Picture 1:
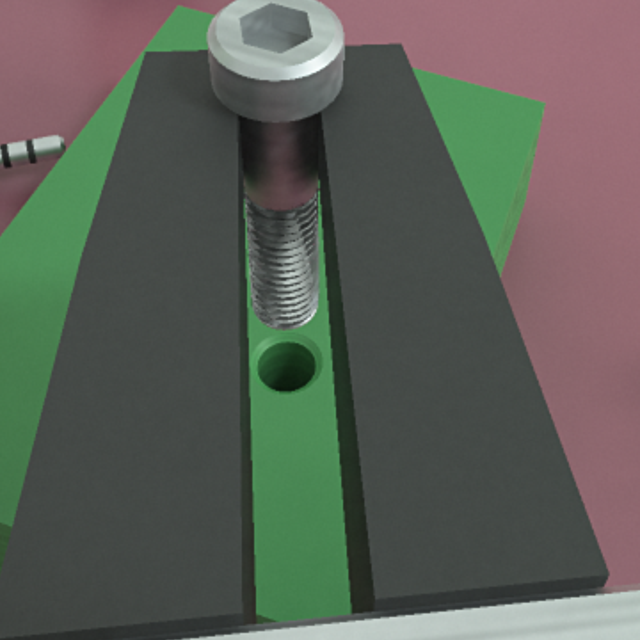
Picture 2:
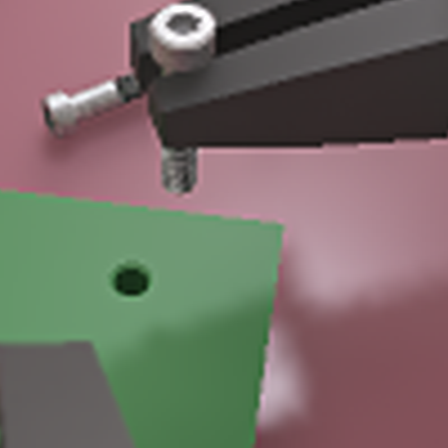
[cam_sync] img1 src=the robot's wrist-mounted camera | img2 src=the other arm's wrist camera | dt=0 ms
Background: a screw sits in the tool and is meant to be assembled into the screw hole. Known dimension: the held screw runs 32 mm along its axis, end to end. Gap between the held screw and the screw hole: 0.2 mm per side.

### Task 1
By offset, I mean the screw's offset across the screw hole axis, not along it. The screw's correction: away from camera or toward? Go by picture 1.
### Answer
Away from the camera.
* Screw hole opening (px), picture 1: [286, 362]
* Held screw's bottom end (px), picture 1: [285, 304]
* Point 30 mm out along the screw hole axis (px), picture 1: [279, 179]
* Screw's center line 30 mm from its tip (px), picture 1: [276, 50]
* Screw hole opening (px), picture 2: [131, 279]
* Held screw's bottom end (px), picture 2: [179, 181]
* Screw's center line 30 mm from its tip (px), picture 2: [183, 35]
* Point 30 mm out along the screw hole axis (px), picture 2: [128, 160]
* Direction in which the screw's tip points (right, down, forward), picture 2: [0.01, 0.51, 0.86]
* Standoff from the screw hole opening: 0.0228 m
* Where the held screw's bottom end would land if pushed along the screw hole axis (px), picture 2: [176, 269]
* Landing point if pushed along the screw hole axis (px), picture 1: [290, 432]
